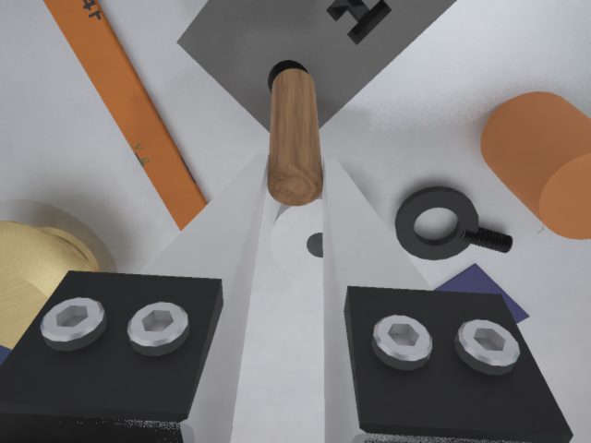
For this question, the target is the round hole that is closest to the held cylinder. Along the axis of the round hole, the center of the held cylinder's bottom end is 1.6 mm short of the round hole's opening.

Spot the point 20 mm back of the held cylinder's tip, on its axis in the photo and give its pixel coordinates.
(294,122)

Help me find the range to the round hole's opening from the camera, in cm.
13.8 cm

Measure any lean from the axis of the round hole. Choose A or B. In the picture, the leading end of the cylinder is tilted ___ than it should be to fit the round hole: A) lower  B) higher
B

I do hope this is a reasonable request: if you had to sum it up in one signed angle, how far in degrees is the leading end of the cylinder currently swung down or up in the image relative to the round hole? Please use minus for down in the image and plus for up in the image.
+16°

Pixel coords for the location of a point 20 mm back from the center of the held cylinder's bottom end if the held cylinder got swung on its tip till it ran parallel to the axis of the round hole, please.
(284,102)

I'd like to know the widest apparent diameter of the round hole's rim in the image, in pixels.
45

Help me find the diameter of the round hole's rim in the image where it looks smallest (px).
42

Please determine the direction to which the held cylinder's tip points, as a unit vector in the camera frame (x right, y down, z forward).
[-0.01, -0.72, 0.70]

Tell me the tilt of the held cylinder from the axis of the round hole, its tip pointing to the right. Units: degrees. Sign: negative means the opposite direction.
-7

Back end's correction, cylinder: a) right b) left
b

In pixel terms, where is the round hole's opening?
(289,82)

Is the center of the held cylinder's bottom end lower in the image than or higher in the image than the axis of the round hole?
lower

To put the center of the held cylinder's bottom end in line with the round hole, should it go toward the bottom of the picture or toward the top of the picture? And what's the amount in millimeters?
0.6 mm up

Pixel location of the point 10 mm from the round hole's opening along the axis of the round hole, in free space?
(284,90)

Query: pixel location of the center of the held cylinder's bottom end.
(293,86)

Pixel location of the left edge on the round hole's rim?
(267,82)

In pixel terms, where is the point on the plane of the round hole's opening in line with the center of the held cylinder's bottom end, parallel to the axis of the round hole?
(294,85)
